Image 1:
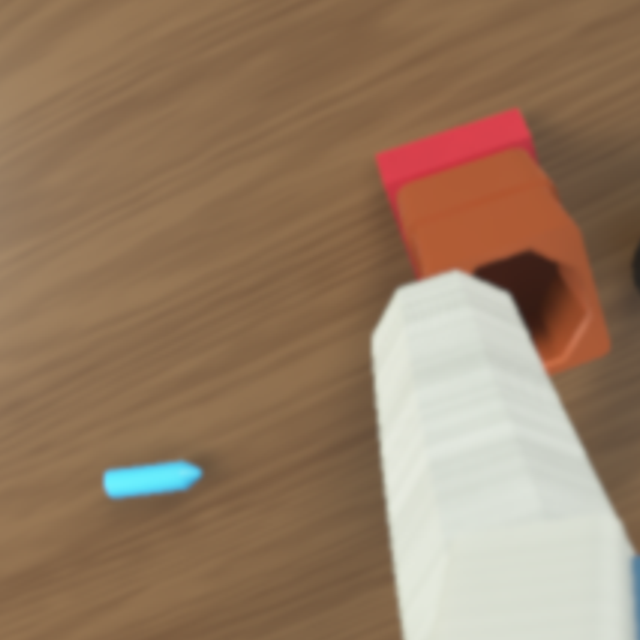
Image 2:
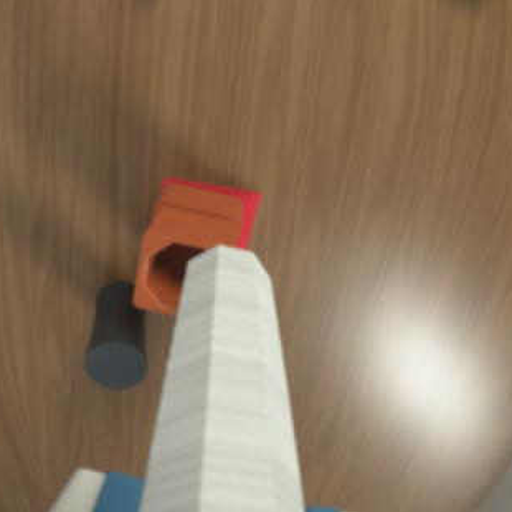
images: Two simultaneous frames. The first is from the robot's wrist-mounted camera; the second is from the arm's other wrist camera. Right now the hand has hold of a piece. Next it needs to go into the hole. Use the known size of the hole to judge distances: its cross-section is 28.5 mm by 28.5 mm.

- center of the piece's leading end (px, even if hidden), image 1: (448, 339)
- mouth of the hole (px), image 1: (522, 315)
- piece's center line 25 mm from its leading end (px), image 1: (467, 407)
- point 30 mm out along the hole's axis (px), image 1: (557, 384)
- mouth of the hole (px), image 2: (182, 279)
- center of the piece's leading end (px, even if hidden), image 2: (225, 283)
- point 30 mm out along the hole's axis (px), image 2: (169, 321)
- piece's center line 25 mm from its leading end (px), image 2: (224, 326)
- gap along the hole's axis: 25.8 mm
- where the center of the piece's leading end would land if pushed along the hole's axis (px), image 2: (229, 250)
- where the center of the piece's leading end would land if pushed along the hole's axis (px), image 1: (431, 282)
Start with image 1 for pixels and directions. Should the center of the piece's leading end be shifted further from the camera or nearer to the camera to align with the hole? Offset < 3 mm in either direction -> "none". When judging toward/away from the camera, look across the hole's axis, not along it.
further
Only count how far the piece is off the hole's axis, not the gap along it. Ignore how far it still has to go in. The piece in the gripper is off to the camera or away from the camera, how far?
To the camera, 15.7 mm.
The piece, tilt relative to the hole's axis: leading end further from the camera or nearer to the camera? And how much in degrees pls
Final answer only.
2.1° further
